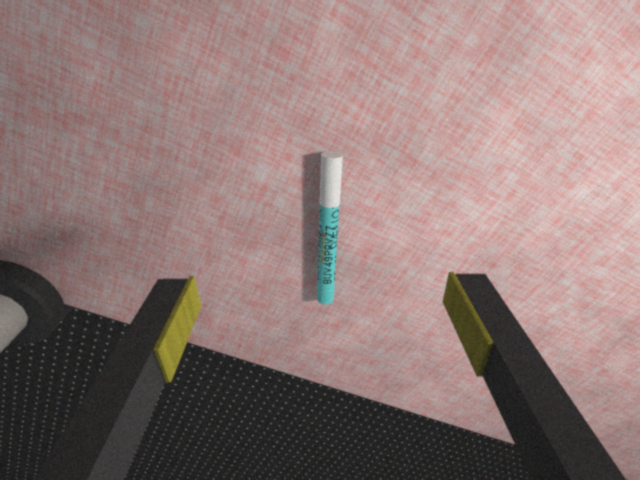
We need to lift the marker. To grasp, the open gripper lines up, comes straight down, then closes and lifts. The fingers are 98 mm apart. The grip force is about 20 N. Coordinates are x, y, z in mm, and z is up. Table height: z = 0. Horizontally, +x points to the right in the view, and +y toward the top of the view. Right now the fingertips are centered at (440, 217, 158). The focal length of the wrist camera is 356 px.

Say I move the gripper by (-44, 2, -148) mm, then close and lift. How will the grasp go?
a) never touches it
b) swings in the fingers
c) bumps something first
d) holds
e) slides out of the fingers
c

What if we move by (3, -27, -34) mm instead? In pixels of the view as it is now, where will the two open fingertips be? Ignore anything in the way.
(231, 289) and (420, 286)

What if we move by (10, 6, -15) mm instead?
(229, 258) and (460, 254)

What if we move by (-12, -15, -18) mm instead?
(187, 291) and (400, 287)

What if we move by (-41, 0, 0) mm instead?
(94, 291) and (342, 287)

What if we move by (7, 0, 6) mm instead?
(212, 301) and (468, 296)

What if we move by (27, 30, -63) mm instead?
(277, 163) and (471, 160)

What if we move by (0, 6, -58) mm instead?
(227, 212) and (412, 209)

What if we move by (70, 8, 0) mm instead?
(376, 273) and (628, 269)
